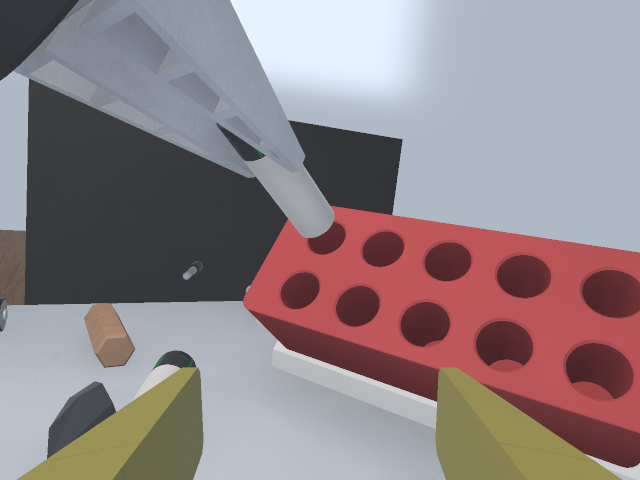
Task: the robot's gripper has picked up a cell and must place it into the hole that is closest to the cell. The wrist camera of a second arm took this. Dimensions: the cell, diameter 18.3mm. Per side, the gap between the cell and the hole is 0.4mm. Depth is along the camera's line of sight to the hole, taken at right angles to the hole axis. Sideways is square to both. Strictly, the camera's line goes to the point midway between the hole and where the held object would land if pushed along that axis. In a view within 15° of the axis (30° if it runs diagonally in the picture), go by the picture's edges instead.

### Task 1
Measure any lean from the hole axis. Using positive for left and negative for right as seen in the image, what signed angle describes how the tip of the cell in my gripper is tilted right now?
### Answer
-4°
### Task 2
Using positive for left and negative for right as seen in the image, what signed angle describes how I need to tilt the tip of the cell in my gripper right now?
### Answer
4°
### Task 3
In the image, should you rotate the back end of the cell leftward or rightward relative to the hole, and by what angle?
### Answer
Rightward, 4°
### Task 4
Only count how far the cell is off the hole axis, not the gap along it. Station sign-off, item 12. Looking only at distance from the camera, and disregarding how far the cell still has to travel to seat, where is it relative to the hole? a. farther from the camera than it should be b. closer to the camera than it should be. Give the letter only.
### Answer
b
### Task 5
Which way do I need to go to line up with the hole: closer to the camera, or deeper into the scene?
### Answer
Deeper into the scene.
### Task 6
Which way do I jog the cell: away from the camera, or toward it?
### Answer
away
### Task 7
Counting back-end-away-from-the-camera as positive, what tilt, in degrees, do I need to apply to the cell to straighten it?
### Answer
-5 degrees
